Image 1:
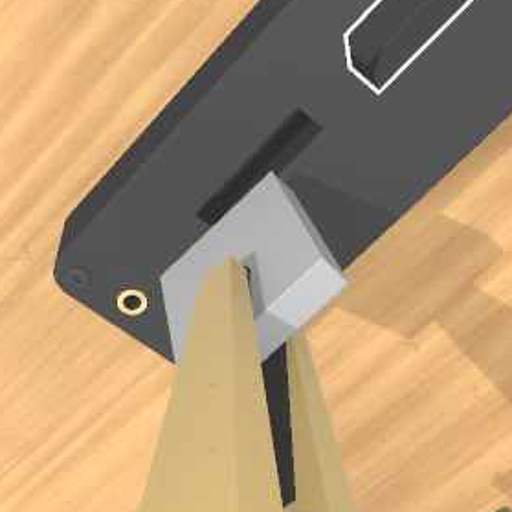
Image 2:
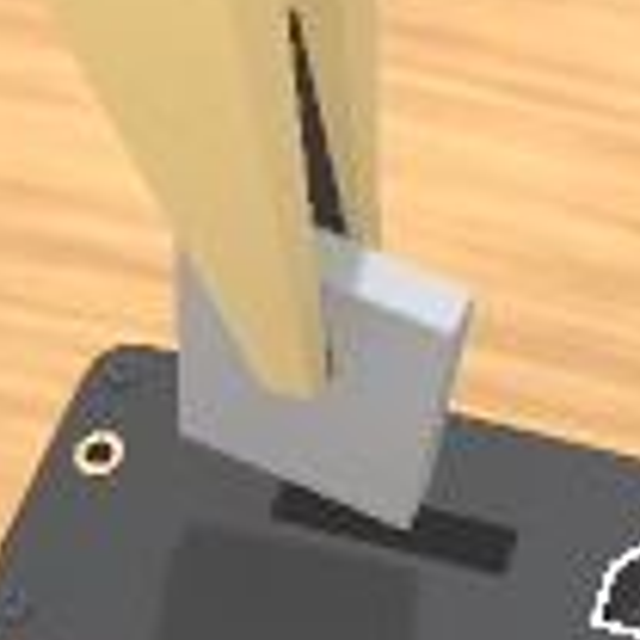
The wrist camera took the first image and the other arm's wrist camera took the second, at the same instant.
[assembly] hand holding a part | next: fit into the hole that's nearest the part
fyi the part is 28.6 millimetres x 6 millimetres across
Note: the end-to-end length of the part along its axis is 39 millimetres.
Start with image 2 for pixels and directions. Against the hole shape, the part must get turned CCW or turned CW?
CCW
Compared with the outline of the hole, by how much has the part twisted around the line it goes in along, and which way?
Clockwise, 6°.
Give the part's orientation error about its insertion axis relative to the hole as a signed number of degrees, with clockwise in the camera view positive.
6°
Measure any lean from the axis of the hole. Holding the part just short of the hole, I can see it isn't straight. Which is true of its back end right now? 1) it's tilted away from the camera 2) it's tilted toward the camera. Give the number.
2
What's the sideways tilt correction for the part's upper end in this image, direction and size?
Left, 8°
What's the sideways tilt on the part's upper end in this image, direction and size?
Right, 8°
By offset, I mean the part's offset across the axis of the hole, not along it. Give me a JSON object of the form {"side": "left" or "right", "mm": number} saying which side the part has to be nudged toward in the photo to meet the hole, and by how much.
{"side": "right", "mm": 9.3}
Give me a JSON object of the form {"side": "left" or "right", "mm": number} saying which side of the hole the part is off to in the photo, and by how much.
{"side": "left", "mm": 9.3}
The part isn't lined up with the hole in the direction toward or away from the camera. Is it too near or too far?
Too far
